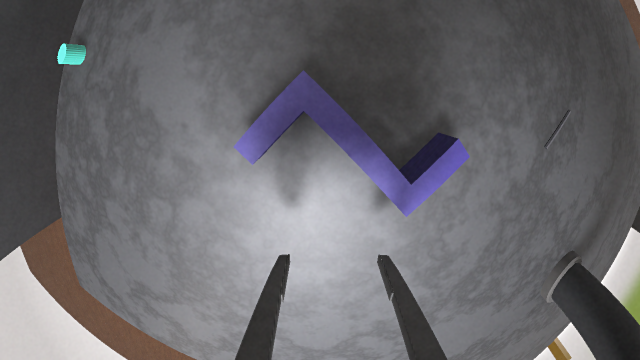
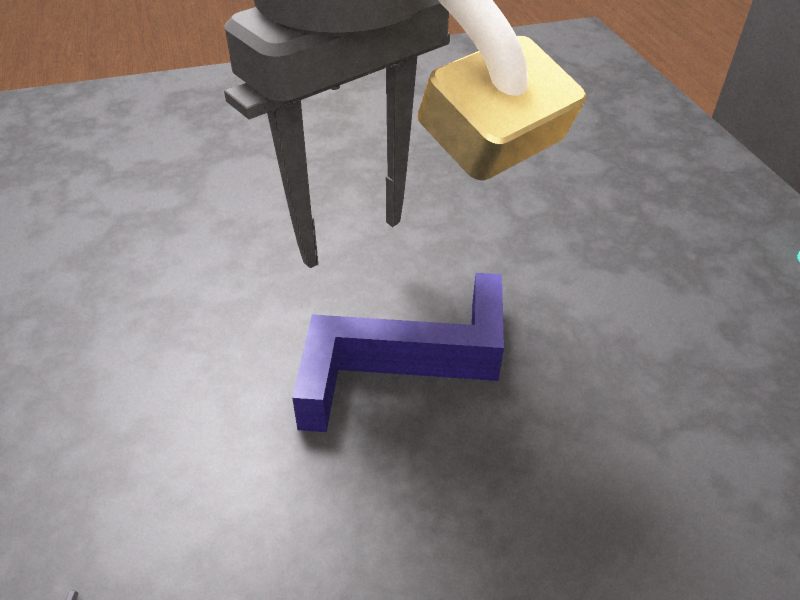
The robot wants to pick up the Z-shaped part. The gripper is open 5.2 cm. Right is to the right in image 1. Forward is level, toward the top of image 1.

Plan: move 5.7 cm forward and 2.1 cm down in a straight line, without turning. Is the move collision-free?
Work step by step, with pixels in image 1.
Path of the gripper's tip: (334, 259) to (335, 154)
Height above the table: 3.9 cm to 1.8 cm
After 3.6 cm, a finger hits the Z-shaped part at (386, 195).
Answer: No
